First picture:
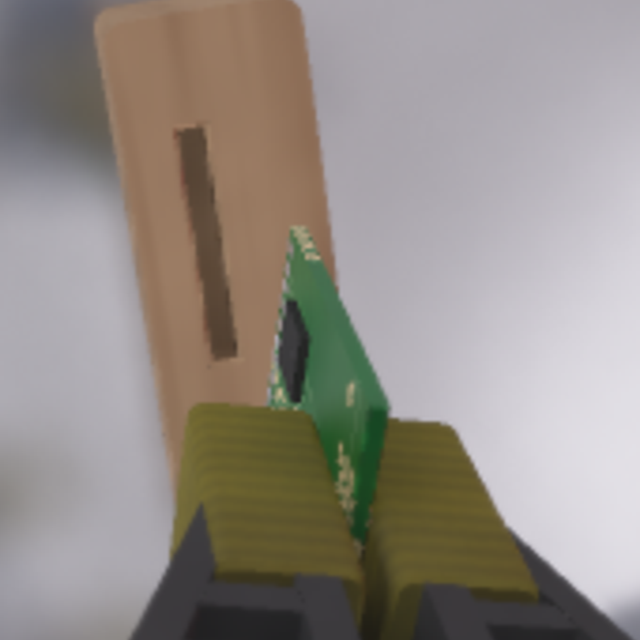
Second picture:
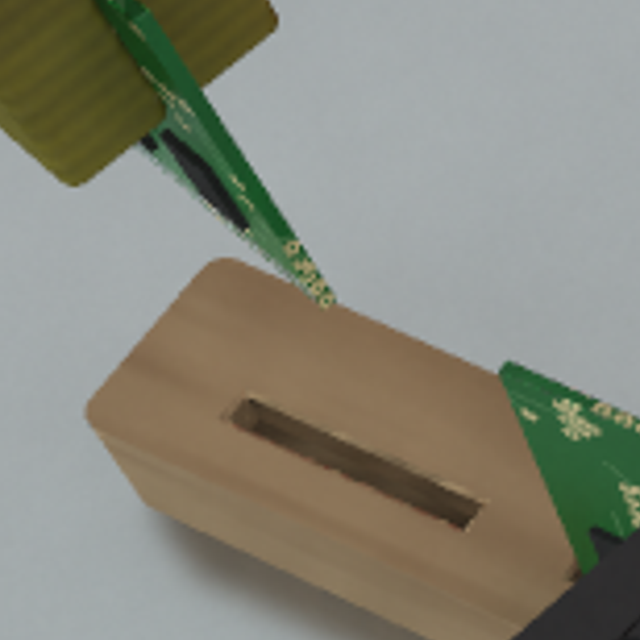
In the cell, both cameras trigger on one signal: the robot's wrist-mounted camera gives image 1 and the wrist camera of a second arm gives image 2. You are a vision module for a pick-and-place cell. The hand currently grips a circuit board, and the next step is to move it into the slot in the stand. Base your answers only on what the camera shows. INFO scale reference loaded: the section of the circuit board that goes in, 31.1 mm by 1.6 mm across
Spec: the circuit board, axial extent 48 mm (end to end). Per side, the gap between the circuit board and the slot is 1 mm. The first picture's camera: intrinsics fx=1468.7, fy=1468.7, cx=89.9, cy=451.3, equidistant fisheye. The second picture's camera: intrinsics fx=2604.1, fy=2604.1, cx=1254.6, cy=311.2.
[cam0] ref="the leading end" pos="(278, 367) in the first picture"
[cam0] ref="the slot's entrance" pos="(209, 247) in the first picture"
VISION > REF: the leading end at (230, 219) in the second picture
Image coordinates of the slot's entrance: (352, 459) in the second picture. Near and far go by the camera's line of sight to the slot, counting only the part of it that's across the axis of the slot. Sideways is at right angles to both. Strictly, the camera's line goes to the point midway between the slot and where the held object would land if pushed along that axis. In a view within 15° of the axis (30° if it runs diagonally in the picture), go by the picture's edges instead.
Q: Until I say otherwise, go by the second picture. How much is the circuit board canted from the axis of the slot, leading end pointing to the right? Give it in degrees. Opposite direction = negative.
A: 4
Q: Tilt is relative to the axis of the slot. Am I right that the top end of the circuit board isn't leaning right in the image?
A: Yes
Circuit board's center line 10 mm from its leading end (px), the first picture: (289, 402)
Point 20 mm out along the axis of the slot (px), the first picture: (232, 290)
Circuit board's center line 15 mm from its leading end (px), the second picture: (174, 137)
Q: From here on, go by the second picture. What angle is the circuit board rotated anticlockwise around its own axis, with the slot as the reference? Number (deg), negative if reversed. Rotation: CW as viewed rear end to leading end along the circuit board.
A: -15
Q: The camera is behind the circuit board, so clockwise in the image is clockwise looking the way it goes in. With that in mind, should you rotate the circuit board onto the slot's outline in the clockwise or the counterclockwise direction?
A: Rotate it in the counterclockwise direction.
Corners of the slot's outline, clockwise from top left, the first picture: (177, 131), (204, 126), (239, 358), (213, 363)
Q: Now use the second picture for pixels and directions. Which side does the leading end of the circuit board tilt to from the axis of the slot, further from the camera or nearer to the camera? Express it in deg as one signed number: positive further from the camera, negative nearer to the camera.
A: 3
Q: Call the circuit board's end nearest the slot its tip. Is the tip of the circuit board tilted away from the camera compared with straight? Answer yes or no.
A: yes
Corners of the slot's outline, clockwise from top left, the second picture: (244, 393), (481, 501), (463, 527), (224, 417)
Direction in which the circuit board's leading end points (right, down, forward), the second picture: [0.01, 0.49, 0.87]
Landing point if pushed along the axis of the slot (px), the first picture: (213, 249)
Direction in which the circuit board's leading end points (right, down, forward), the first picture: [0.01, -0.41, 0.91]
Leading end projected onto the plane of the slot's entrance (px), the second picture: (357, 456)
